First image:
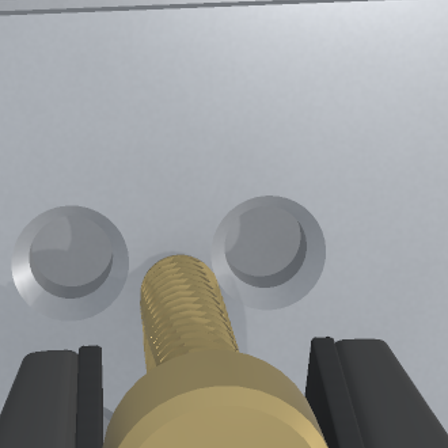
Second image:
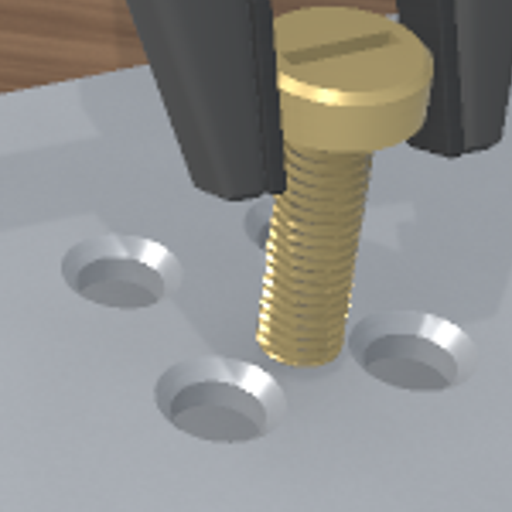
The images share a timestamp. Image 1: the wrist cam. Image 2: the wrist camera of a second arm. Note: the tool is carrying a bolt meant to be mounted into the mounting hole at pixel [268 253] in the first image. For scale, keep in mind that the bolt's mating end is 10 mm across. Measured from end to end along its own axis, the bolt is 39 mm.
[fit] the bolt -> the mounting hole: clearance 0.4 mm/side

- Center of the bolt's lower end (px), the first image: (179, 291)
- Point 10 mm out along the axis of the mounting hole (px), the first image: (284, 286)
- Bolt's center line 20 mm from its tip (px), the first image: (196, 378)
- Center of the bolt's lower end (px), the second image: (299, 342)
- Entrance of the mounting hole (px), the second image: (220, 398)
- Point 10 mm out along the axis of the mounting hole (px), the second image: (229, 329)
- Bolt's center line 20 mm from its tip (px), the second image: (319, 200)
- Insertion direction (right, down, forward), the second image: [0.00, 0.82, 0.58]
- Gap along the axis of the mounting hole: 2.3 mm
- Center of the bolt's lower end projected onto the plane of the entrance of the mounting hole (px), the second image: (296, 357)
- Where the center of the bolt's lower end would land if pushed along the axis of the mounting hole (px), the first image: (177, 284)
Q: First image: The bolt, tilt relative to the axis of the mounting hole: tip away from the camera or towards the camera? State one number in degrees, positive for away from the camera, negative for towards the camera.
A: -1
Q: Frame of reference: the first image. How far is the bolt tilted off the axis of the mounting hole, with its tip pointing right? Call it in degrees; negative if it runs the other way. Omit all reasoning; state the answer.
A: 0
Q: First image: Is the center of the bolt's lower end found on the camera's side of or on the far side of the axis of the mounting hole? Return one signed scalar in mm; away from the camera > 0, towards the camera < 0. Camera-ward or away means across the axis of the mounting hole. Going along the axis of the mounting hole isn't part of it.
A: 0.0
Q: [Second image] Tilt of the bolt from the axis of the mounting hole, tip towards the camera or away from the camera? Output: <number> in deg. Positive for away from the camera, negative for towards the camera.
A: 0
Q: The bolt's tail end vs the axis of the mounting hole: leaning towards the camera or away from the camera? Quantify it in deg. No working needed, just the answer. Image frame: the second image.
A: 0 deg
